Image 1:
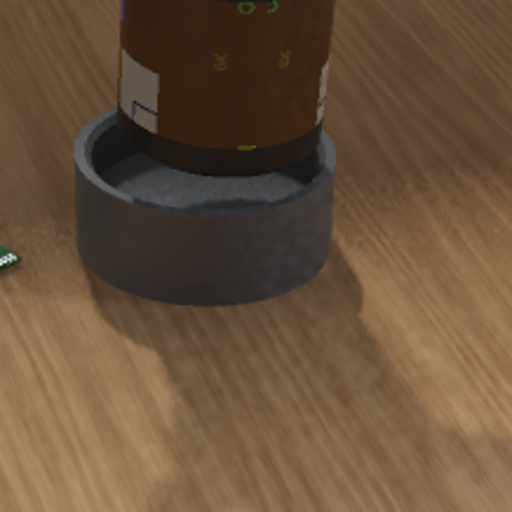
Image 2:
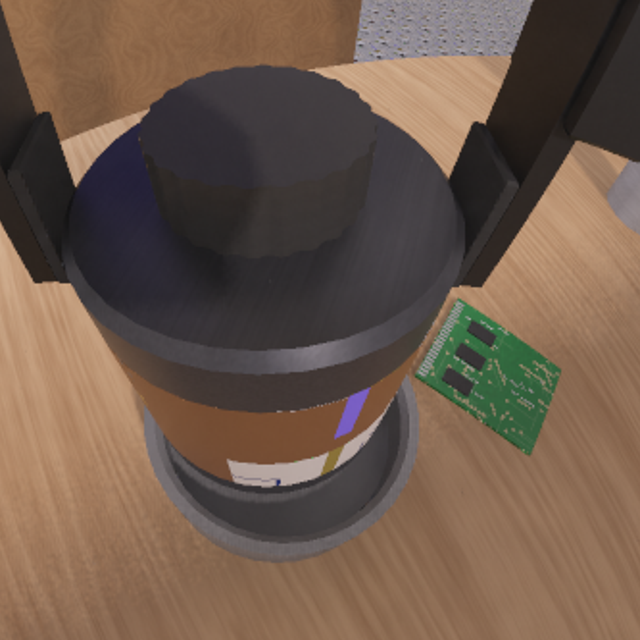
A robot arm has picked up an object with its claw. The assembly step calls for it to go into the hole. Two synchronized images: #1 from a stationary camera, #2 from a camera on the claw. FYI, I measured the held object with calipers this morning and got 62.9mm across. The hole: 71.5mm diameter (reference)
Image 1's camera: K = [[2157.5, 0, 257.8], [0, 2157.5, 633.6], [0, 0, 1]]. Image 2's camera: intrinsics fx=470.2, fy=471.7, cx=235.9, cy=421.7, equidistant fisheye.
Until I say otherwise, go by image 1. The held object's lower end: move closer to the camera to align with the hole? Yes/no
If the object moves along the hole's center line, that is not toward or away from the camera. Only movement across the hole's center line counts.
no
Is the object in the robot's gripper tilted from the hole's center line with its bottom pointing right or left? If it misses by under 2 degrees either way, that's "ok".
left
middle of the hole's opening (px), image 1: [205, 150]
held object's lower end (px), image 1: [218, 131]
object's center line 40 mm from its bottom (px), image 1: [227, 7]
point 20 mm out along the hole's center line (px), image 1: [206, 91]
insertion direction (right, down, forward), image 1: [-0.03, 0.77, 0.64]
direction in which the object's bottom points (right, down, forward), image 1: [-0.08, 0.76, 0.64]
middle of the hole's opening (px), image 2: [284, 411]
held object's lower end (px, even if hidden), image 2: [268, 381]
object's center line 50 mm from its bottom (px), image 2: [264, 262]
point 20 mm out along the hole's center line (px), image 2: [289, 381]
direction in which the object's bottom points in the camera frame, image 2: [0.07, 0.35, 0.93]
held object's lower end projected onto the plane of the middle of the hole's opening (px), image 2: [267, 396]
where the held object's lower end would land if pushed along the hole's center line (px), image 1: [218, 159]
